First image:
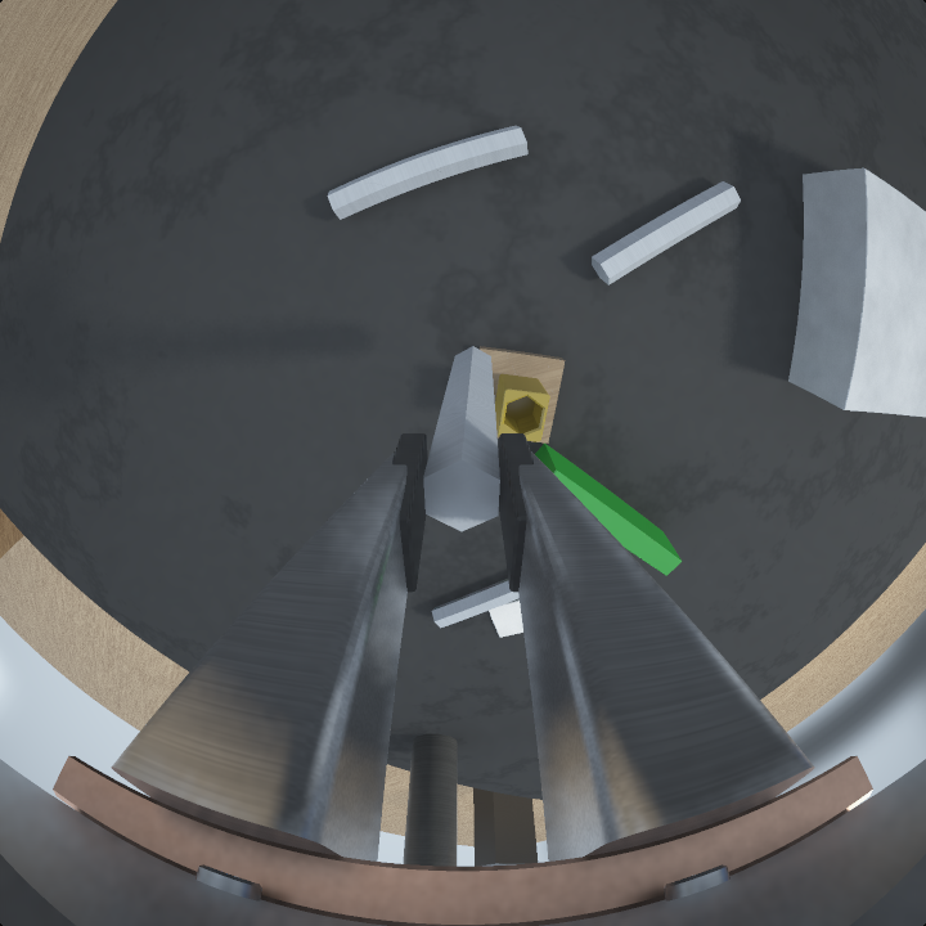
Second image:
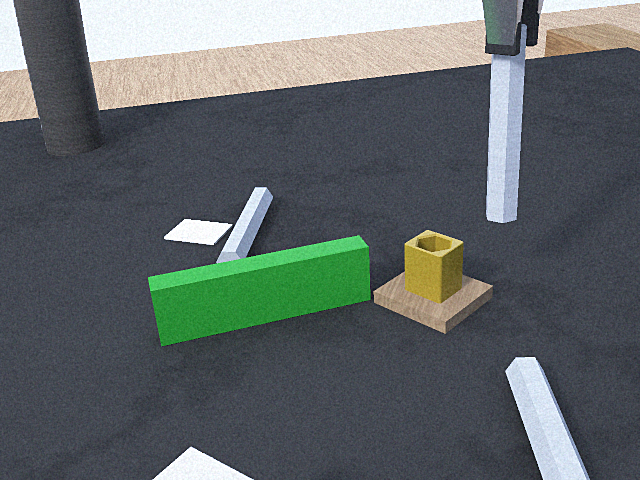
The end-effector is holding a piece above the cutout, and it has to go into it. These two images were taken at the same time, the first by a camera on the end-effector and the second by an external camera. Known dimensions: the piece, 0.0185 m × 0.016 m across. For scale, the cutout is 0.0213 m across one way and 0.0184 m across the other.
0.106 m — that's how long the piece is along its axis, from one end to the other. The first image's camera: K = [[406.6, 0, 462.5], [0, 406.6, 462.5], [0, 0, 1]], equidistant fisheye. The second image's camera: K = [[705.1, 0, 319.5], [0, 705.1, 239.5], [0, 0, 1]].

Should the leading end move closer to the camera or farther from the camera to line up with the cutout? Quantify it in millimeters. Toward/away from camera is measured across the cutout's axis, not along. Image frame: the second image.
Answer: Closer, 11 mm
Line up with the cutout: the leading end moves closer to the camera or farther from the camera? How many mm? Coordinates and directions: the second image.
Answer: Closer, 11 mm
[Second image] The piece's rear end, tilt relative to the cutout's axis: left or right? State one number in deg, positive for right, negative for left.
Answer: -0.9
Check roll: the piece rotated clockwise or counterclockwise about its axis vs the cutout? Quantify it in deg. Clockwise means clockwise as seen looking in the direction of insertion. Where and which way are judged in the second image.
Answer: Counterclockwise, 6.6°
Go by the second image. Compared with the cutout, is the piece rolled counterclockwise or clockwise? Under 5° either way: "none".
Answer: Counterclockwise
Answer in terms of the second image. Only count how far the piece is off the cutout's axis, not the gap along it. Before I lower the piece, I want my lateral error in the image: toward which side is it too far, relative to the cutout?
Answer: The right.
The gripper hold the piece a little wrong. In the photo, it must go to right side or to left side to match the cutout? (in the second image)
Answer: Left side
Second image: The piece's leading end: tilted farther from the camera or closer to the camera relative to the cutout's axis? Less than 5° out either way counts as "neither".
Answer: neither
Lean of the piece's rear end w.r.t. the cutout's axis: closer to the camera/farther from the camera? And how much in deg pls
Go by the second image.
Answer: Farther, 3.4°
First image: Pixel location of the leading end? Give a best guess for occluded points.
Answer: (473, 365)
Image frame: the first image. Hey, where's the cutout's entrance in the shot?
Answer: (523, 416)
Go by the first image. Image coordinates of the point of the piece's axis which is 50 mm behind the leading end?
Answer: (469, 405)
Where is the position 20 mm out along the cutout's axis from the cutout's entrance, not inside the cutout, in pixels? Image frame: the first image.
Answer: (529, 431)
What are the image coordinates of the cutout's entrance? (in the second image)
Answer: (433, 242)
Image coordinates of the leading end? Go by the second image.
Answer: (501, 216)
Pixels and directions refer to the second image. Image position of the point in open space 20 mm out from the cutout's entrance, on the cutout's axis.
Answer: (434, 211)
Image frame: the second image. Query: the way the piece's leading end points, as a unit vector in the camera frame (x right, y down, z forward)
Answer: [0.06, 0.91, 0.40]
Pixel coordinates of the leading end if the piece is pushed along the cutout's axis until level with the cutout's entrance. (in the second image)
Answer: (499, 236)
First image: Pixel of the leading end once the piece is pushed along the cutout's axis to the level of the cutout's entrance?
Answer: (472, 360)
